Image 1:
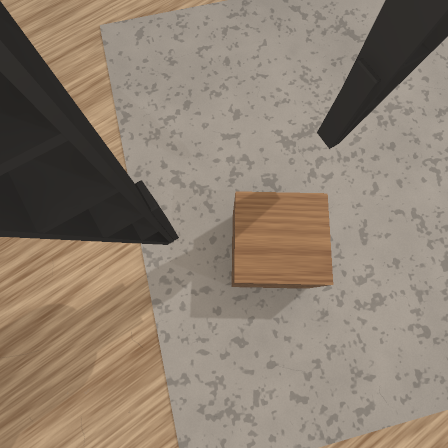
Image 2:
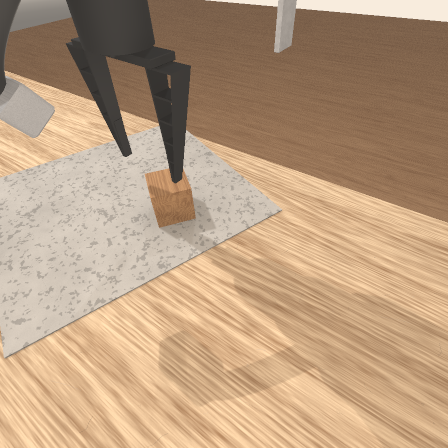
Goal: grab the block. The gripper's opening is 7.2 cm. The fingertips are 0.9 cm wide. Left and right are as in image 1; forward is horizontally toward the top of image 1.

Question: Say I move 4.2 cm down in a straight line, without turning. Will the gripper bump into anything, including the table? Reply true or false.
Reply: false
